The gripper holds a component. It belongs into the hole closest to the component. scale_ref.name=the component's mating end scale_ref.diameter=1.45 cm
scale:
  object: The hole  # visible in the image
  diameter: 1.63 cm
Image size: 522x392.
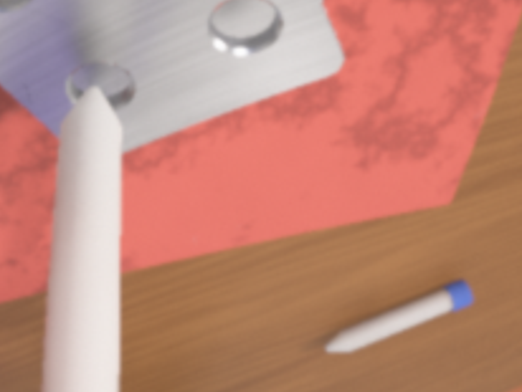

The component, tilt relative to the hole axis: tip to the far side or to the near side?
near side

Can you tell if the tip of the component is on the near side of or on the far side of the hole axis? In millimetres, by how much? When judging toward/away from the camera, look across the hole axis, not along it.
near side, 2 mm
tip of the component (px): (93, 91)
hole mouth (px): (100, 88)
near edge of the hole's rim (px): (101, 65)
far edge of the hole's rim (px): (99, 110)
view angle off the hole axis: 42 degrees
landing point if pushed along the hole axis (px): (93, 82)
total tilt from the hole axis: 2 degrees
